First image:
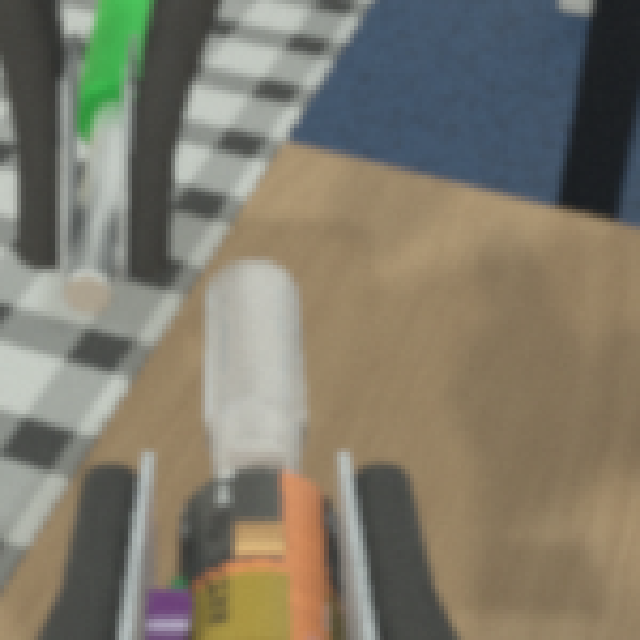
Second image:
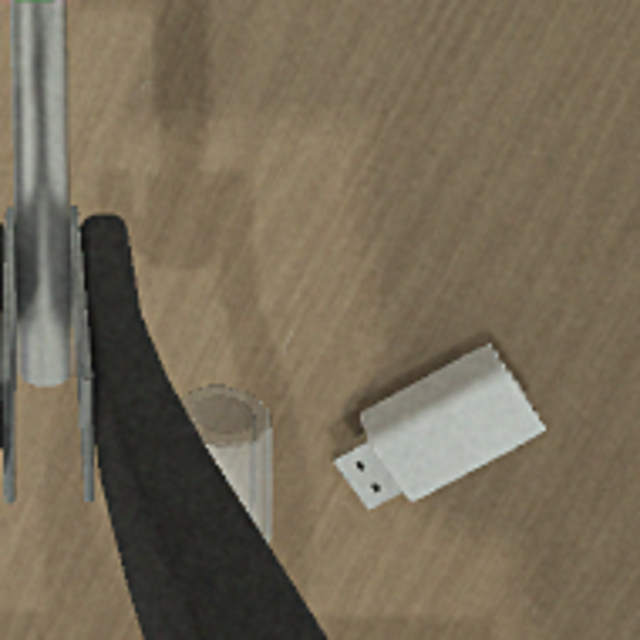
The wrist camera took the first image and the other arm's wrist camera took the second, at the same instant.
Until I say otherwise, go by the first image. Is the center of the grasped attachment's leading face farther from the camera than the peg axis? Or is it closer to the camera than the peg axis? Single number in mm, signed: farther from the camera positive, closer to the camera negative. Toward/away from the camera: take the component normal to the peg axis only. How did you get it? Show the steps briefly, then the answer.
The first image: leading end at [252, 295], peg at [86, 294]
The second image: leading end at [222, 413], peg at [45, 372]
Let g be the gap along the axis, d the offset away from the first image's camera, and s the offset to the right in the first image
s ≈ 19.7 mm
In the first image it looks -2.7 mm out along the axis: 0.58 g + 0.81 d - 0.08 s = -2.7
In the second image it looks 4.4 mm out along the axis: 0.84 g - 0.55 d - 0.01 s = 4.4
Solving: g = 3.1 mm, d = -3.6 mm
=> -3.6

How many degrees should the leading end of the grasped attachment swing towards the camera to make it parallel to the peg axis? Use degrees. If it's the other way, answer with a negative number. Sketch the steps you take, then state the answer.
Leading end at [252, 295]
30 mm back along its center line: [256, 473]
If it were straight, that would be at [256, 473]
The difference has a component of 0.0 px closer to the camera
At about 7.93 px/mm, that's 0.0 / 7.93 = 0.0 mm
Its rear end leans asin(0.0 / 30) = 0° that way
=> 0

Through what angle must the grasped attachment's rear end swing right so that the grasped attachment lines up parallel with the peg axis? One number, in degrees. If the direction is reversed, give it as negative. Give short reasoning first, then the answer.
Leading end at [252, 295]
30 mm back along its center line: [256, 473]
If it were straight, that would be at [256, 473]
The difference has a component of 0.0 px right
At about 10.15 px/mm, that's 0.0 / 10.15 = 0.0 mm
Its rear end leans asin(0.0 / 30) = 0° that way
=> 0
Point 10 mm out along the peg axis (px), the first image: [78, 345]
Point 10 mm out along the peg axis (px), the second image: [46, 453]
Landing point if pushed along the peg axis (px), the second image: [222, 388]
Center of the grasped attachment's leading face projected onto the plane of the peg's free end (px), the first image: [251, 281]

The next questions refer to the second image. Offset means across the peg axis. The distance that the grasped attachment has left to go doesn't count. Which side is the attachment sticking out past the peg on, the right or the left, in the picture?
right

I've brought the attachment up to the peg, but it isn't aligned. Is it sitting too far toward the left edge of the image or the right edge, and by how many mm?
The right edge, 20.0 mm
